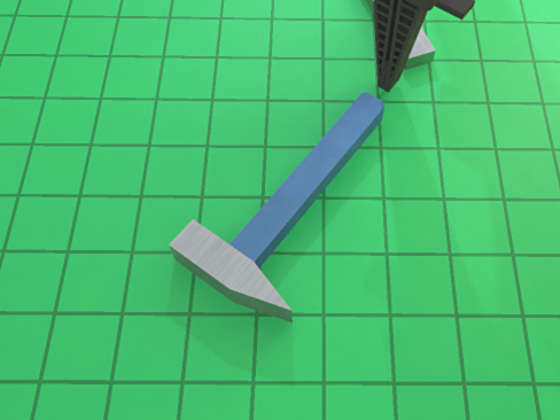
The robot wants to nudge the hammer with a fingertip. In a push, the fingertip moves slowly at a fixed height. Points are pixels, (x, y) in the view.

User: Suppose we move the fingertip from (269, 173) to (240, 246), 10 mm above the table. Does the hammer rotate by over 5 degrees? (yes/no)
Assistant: yes
